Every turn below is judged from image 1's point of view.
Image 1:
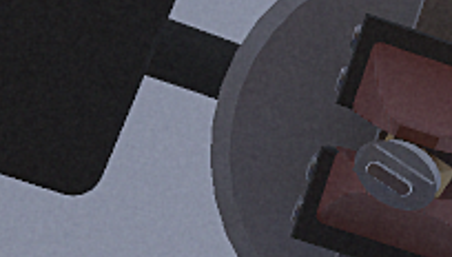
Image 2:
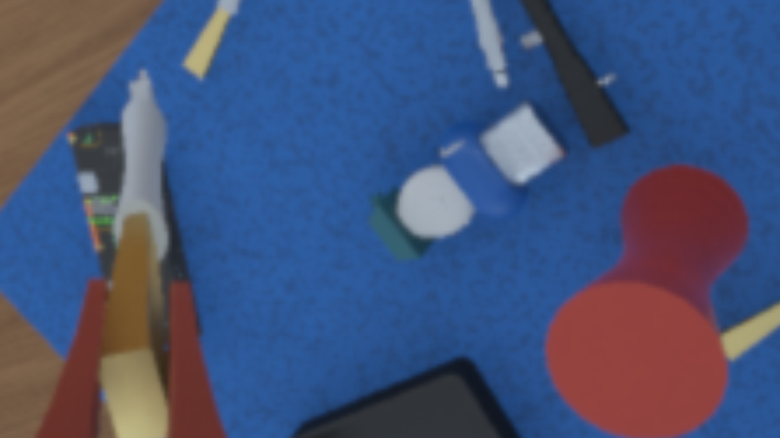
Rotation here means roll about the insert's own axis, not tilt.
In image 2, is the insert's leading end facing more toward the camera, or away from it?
Away
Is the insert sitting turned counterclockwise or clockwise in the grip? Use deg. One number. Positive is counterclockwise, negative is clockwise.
-16
